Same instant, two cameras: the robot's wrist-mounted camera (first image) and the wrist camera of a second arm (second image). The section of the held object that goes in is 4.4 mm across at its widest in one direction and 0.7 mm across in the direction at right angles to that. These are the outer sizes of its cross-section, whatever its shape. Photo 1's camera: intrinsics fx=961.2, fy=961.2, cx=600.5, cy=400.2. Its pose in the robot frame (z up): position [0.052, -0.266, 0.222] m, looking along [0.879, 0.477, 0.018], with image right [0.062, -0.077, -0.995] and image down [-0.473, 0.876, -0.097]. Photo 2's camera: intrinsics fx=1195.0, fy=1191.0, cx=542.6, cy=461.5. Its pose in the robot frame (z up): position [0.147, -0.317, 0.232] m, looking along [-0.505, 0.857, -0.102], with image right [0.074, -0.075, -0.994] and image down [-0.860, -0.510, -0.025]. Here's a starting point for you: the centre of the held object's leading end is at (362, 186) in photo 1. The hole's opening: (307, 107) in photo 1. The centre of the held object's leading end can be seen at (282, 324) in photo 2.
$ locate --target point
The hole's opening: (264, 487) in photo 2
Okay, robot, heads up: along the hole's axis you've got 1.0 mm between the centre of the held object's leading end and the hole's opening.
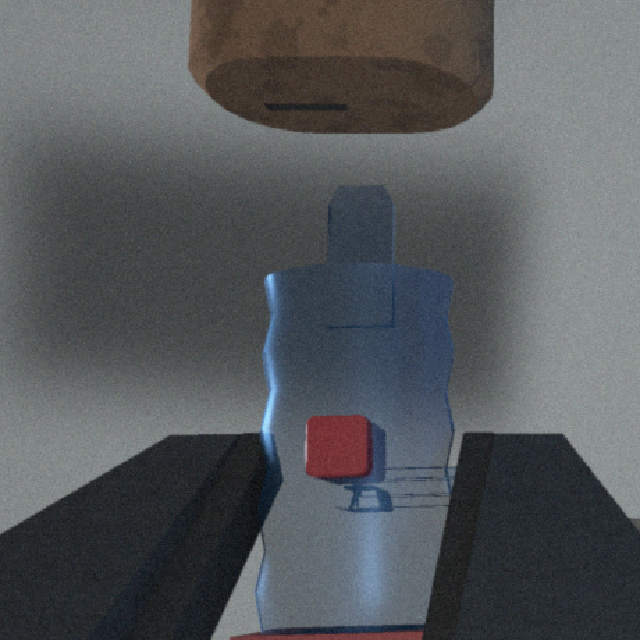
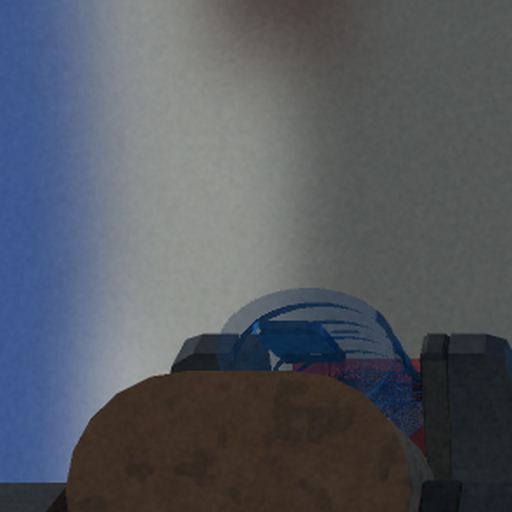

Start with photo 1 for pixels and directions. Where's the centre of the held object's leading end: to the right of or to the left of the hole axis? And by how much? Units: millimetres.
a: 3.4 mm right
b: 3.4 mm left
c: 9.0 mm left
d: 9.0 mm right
a
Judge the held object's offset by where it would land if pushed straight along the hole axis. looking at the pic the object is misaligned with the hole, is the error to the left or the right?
to the right
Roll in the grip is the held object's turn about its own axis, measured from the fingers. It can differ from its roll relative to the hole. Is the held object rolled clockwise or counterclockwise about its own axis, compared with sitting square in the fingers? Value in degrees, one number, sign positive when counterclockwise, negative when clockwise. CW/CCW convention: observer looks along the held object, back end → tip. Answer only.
0
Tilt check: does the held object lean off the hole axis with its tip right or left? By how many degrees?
0°
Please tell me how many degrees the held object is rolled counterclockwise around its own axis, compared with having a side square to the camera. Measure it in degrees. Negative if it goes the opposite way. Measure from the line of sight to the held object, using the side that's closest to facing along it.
14
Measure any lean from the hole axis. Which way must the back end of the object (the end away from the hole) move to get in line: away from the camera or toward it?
Away from the camera
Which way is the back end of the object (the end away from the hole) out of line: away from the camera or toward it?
Toward it
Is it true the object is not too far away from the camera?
No
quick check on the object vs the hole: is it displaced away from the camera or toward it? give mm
away from the camera, 9.9 mm
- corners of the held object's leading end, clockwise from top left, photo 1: (338, 186), (384, 185), (385, 187), (340, 188)
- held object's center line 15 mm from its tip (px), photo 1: (358, 403)
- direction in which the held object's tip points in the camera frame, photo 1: [-0.03, -0.98, 0.17]
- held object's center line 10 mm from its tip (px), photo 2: (315, 359)
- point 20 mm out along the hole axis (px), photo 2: (323, 504)
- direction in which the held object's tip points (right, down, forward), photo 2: [-0.02, -0.14, -0.99]
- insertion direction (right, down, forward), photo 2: [0.00, -0.09, -1.00]
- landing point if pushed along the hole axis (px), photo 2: (279, 321)
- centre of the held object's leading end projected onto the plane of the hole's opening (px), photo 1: (362, 172)
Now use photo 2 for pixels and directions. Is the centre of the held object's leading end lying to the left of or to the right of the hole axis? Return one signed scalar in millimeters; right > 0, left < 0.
0.7
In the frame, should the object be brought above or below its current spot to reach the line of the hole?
Below
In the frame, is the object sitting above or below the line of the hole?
Above
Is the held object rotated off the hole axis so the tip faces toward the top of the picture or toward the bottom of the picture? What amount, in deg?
3° up
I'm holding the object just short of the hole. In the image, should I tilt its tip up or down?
Down
